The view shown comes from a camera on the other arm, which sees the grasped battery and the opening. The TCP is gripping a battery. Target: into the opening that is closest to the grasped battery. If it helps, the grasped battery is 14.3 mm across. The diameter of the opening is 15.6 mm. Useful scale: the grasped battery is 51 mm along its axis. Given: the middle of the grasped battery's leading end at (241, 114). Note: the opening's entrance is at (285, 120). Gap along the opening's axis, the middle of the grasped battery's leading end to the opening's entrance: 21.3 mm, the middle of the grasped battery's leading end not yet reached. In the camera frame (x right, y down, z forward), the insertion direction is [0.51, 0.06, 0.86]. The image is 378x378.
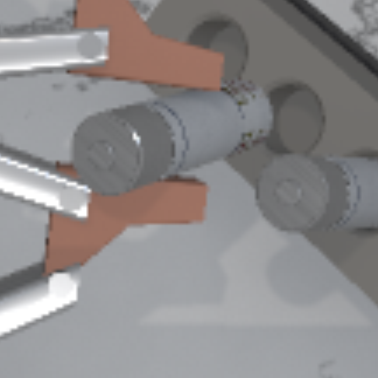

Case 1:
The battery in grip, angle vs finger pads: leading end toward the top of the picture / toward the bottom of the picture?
Up

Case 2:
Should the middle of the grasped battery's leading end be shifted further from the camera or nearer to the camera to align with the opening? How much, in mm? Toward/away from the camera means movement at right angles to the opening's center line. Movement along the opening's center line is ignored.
Nearer, 0.1 mm

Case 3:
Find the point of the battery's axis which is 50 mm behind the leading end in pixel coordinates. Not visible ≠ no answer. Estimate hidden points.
(104, 155)

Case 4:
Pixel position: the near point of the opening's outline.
(319, 124)

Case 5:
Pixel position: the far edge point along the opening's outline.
(253, 116)

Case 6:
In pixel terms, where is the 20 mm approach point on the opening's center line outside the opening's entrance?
(244, 115)

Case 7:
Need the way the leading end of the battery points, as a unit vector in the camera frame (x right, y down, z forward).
[0.52, -0.12, 0.85]

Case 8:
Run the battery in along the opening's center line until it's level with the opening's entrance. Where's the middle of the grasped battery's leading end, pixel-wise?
(285, 119)

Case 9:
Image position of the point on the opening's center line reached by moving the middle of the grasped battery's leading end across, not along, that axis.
(241, 115)

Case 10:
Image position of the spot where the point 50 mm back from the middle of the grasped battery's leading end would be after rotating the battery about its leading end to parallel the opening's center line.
(106, 99)

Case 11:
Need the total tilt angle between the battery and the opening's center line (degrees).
10.8 deg
